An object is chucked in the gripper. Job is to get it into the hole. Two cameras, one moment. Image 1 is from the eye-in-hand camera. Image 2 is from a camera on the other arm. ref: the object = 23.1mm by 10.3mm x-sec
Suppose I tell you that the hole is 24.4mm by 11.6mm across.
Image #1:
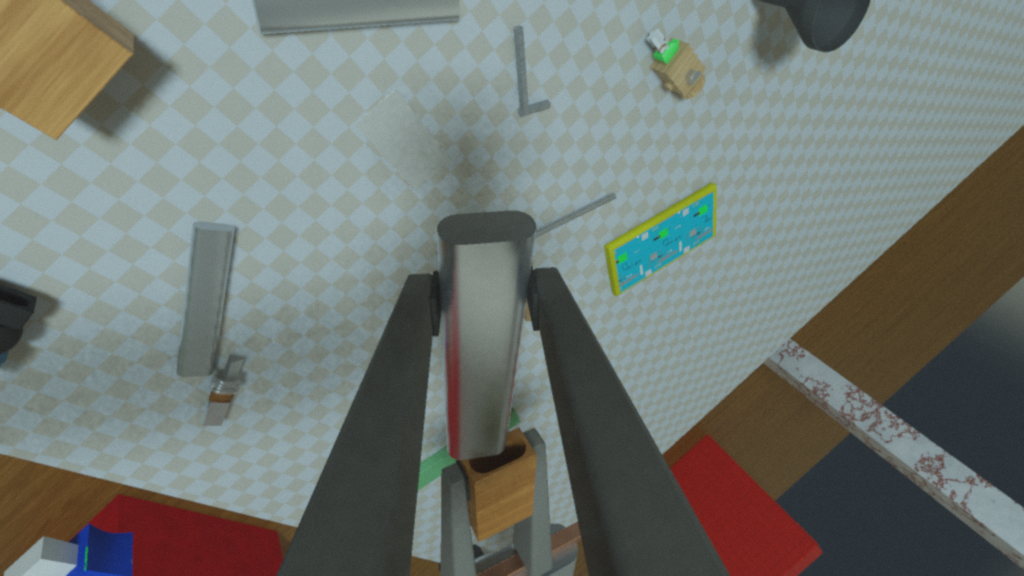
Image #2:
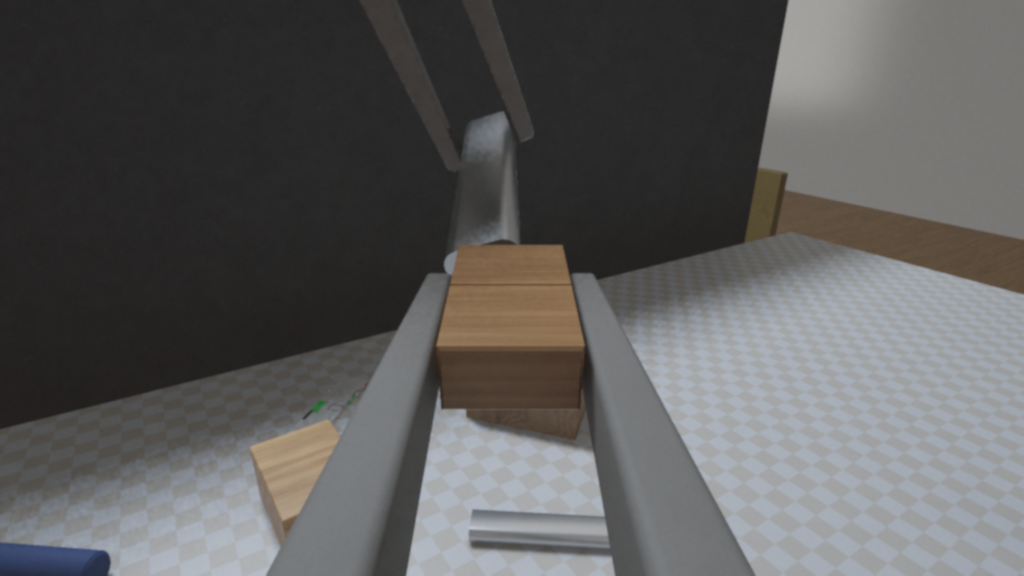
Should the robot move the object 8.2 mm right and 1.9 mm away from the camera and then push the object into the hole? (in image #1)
No. Swing the object's back end 3° left and 8° away from the camera, pivoting on its tip. Roll it 17° counterclockwise, as seen from its back end. Then make that move, and slide it straight in.

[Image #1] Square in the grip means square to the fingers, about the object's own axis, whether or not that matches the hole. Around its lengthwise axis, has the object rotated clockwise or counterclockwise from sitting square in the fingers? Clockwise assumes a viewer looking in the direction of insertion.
counterclockwise

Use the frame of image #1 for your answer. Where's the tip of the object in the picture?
(476, 444)

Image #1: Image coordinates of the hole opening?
(497, 453)

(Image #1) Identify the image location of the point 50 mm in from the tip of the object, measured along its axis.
(480, 377)

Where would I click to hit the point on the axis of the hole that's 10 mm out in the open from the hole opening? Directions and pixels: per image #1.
(497, 439)

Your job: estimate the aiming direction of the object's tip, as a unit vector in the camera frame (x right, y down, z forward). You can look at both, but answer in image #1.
[-0.07, 0.65, 0.76]

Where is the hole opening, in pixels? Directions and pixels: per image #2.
(510, 269)

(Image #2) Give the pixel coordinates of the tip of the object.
(482, 260)

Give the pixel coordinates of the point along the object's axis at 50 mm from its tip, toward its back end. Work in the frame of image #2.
(486, 187)

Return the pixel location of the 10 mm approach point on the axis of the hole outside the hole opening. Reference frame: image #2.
(510, 255)

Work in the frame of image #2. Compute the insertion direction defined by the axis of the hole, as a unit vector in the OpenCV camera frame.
[0.00, 0.45, -0.89]

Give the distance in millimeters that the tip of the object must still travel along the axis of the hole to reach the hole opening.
10.1 mm

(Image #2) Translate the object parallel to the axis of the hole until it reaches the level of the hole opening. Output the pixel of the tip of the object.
(480, 274)

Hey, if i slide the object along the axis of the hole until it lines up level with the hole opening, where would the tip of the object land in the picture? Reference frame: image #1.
(477, 459)
